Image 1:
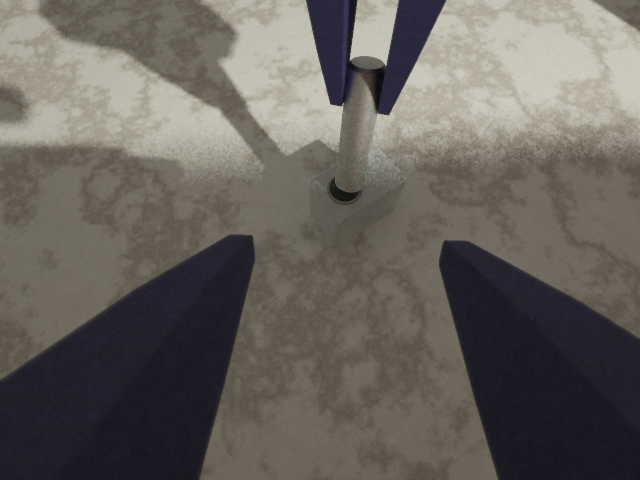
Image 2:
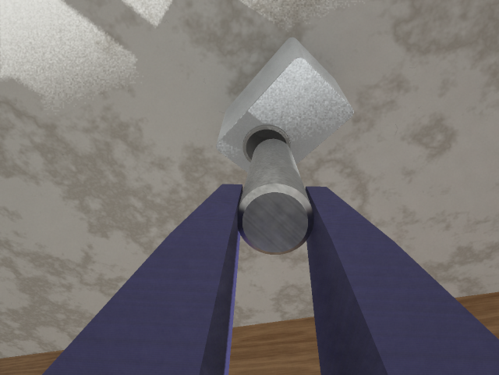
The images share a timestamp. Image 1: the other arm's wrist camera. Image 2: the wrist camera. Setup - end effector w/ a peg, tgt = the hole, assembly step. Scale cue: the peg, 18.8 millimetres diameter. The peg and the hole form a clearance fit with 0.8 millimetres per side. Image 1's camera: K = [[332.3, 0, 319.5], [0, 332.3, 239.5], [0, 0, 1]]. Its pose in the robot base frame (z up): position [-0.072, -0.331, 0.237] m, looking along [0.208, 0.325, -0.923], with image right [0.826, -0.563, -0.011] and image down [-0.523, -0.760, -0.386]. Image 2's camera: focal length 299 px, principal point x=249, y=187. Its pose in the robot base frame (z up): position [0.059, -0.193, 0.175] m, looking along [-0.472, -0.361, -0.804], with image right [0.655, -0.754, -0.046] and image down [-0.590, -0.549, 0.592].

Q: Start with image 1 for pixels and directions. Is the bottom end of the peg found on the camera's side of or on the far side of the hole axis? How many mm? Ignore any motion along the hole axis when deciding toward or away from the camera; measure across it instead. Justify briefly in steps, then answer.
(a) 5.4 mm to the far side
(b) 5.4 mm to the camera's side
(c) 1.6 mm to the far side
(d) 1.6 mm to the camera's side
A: Image 1: leading end at x=349, y=184, hole at x=344, y=188
Image 2: leading end at x=272, y=158, hole at x=266, y=148
Let g be the gap along the axis, d the offset away from image 1's camera, and s the offset to the right in image 1
s ≈ 2.7 mm
In image 1 it looks 2.5 mm out along the axis: 0.53 g + 0.85 d - 0.01 s = 2.5
In image 2 it looks 4.7 mm out along the axis: 0.48 g - 0.87 d - 0.08 s = 4.7
Solving: g = 7.3 mm, d = -1.6 mm
Answer: d
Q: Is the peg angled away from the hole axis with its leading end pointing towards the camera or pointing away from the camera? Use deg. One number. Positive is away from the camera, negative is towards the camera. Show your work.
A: Leading end at x=349, y=184
50 mm back along its center line: x=360, y=111
If it were straight, that would be at x=356, y=131
The difference has a component of 24.3 px away from the camera
At about 1.51 px/mm, that's 24.3 / 1.51 = 16.1 mm
Its tail end leans asin(16.1 / 50) = 19° that way, so its leading end points towards the camera
Answer: -19
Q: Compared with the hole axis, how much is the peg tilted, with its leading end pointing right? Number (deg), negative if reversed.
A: -1
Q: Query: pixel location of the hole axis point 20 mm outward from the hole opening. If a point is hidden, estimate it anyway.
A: x=346, y=170
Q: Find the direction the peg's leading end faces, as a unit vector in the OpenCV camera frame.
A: [-0.05, 0.66, 0.75]
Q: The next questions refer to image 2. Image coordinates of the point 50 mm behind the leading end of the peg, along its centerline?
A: x=273, y=191
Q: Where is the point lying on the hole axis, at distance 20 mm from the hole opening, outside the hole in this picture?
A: x=266, y=170
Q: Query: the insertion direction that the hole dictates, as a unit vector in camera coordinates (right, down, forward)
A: [0.05, -0.59, 0.80]
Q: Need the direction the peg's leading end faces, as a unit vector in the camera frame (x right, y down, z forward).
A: [0.07, -0.30, 0.95]
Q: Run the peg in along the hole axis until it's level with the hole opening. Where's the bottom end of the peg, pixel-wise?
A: x=272, y=150
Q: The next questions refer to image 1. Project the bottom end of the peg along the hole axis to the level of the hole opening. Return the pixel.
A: x=348, y=190
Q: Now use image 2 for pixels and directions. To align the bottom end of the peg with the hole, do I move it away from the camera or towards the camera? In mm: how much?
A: Towards, 1.3 mm
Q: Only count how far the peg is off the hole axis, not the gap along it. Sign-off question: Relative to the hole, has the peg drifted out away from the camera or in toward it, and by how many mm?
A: Out away from the camera, 1.3 mm
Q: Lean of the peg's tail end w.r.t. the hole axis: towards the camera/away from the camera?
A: Towards
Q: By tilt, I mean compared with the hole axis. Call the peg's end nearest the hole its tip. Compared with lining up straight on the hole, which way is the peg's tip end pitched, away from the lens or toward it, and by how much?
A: Away from the lens, 19°
